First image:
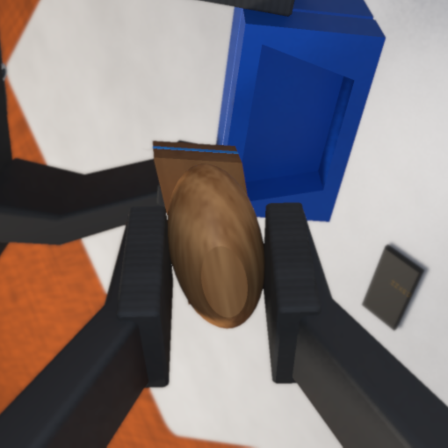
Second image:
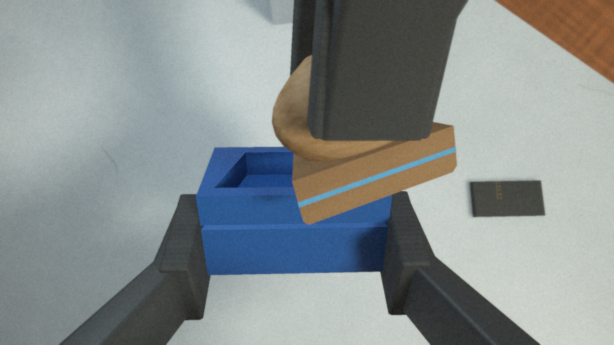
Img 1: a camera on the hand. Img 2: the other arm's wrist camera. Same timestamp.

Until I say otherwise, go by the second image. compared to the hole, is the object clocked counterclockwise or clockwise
counterclockwise
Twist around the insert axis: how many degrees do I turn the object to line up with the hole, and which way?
15°, clockwise
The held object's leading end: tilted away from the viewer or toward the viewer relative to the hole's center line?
toward
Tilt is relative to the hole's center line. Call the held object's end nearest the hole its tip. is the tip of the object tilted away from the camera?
no
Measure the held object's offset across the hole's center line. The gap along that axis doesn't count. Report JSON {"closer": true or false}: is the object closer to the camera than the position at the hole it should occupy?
{"closer": true}
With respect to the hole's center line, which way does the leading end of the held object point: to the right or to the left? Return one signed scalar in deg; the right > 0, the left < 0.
+14
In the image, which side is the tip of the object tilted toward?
Right
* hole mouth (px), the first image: (292, 135)
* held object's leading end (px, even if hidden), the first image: (206, 204)
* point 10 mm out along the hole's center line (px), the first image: (299, 165)
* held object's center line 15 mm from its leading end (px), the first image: (215, 242)
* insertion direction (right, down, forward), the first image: [-0.03, -0.63, 0.78]
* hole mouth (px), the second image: (294, 168)
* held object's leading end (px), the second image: (367, 183)
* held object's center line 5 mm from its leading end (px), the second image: (363, 162)
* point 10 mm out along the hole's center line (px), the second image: (294, 130)
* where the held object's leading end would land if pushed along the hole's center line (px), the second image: (366, 201)
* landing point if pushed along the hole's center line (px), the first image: (206, 190)
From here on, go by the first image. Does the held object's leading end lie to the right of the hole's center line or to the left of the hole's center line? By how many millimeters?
left, 18 mm
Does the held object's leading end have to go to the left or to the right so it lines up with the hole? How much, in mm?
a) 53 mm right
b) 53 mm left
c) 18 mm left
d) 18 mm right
d
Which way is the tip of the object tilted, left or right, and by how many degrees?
Left, 7 degrees
